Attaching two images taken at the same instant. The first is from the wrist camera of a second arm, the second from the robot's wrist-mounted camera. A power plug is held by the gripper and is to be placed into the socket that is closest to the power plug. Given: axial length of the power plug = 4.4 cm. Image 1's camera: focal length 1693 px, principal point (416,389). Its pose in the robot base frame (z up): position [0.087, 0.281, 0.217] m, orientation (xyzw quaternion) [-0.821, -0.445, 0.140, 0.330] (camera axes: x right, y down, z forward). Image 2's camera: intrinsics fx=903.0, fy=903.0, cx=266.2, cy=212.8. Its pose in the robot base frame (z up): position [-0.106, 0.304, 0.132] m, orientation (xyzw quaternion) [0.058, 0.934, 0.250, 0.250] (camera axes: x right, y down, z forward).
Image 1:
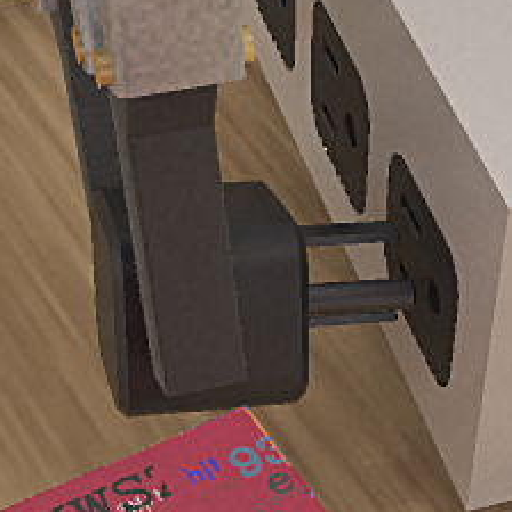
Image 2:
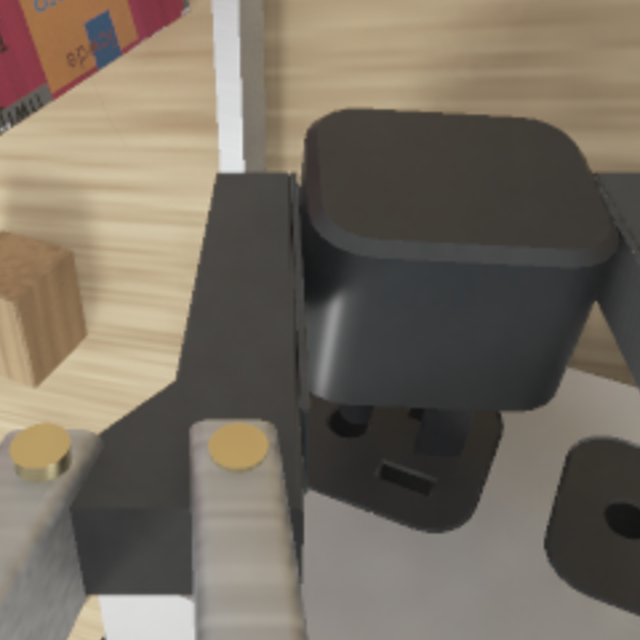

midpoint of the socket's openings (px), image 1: (419,270)
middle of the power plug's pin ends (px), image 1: (402,280)
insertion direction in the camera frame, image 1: [0.94, -0.21, 0.27]
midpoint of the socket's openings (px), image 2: (386,434)
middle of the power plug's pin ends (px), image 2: (395,414)
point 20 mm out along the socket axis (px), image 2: (397,329)
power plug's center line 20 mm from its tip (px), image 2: (419,319)
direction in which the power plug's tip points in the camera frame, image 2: [-0.07, 0.77, 0.64]
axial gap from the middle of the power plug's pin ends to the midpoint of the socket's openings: 2.3 mm
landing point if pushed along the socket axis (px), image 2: (394,425)
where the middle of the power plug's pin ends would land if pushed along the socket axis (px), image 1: (417,278)
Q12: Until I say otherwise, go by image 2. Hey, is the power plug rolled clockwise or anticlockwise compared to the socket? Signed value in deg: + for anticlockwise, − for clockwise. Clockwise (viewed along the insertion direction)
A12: 26
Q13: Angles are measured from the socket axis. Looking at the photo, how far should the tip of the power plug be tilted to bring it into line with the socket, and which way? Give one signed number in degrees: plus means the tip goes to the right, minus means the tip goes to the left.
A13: 5°
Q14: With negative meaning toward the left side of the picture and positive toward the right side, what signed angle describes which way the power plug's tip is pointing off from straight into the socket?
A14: -5°
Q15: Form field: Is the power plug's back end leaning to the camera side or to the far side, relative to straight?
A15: The back end leans 6° to the camera side.
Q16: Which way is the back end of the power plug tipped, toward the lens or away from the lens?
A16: Toward the lens
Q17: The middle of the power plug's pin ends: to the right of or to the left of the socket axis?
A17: right
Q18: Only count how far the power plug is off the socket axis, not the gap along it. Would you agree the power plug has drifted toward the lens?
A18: No
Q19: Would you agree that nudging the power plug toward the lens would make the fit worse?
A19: No
